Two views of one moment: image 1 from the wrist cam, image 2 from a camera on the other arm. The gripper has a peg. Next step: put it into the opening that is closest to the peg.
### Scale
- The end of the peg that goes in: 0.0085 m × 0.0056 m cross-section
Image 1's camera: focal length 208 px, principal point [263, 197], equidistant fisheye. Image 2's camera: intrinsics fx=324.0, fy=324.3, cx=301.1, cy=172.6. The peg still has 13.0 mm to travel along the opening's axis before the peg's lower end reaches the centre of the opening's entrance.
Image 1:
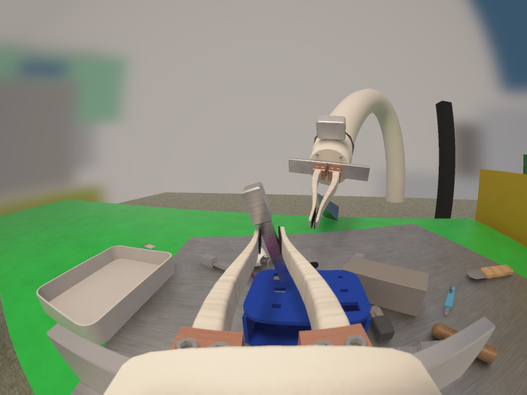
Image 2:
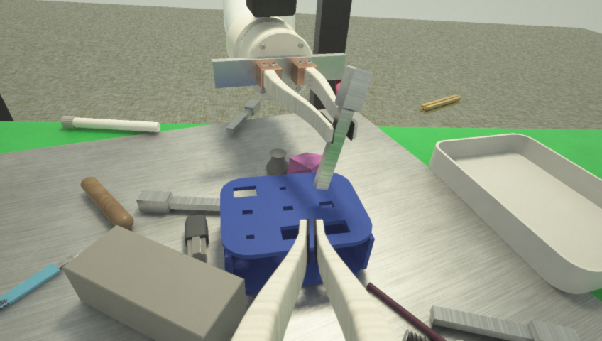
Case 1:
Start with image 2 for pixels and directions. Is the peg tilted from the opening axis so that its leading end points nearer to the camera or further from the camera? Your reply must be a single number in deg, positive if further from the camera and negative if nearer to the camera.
-16
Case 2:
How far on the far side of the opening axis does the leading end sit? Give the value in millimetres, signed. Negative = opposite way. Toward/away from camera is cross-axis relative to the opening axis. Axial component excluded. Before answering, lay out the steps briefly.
Image 2: leading end at [320, 187], opening at [326, 204]
Image 1: leading end at [285, 278], opening at [279, 289]
Let g be the gap along the axis, d the offset away from image 2's camera, and s the offset to the right in image 2
s ≈ -5.7 mm
In image 2 it looks 10.4 mm out along the axis: 0.76 g + 0.65 d + 0.01 s = 10.4
In image 1 it looks 8.7 mm out along the axis: 0.82 g - 0.52 d + 0.25 s = 8.7
Solving: g = 12.9 mm, d = 0.9 mm
=> +0.9
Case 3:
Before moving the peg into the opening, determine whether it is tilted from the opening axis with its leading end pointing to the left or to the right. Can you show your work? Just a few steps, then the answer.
Leading end at [320, 187]
50 mm back along its center line: [344, 113]
If it were straight, that would be at [328, 117]
The difference has a component of 15.8 px to the right
At about 1.73 px/mm, that's 15.8 / 1.73 = 9.1 mm
Its top leans asin(9.1 / 50) = 10° that way, so its leading end points to the left
=> left
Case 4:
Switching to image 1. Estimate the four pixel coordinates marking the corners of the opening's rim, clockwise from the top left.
[274, 287], [285, 288], [285, 292], [273, 291]
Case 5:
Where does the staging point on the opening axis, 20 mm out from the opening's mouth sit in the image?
[279, 268]
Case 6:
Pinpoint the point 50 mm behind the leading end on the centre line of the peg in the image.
[265, 223]
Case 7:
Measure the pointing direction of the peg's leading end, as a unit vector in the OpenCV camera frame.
[0.32, 0.90, 0.30]
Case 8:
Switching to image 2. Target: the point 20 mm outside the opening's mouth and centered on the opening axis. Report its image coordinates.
[329, 180]
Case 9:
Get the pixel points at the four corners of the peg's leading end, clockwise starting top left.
[312, 184], [324, 186], [327, 190], [315, 188]
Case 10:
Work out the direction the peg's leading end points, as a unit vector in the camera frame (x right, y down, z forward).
[-0.28, 0.90, 0.34]
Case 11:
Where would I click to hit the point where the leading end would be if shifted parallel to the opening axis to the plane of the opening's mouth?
[318, 202]
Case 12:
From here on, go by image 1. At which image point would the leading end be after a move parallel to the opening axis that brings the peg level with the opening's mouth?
[285, 292]
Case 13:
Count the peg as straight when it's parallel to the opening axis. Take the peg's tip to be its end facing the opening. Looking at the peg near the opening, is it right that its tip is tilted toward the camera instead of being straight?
No
